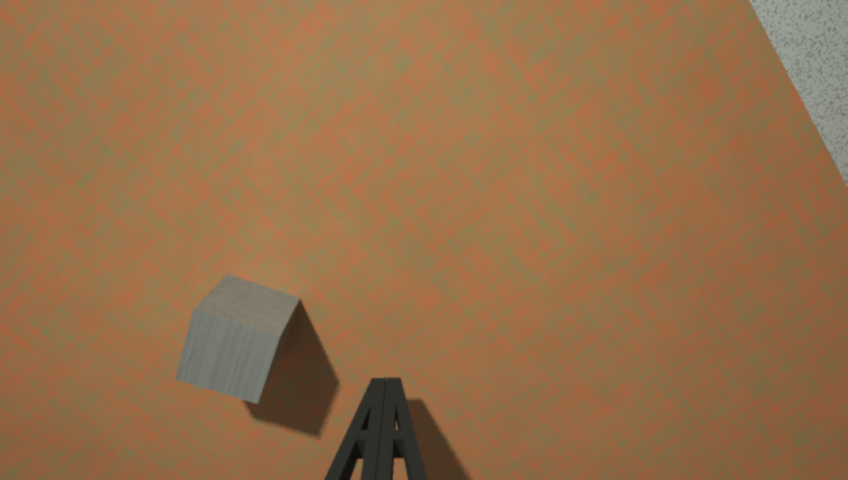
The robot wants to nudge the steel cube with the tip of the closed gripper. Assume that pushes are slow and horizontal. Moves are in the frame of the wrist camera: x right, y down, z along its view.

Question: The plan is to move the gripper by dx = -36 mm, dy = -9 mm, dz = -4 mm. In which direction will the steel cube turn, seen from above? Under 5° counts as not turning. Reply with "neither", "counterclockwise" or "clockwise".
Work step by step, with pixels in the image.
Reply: The push goes from [386, 383] to [264, 357].
In the image, it goes mostly left.
The center of mass is at [241, 336].
The push's line passes below the center of mass.
Pushing left, below the center of mass, turns it clockwise.
Answer: clockwise
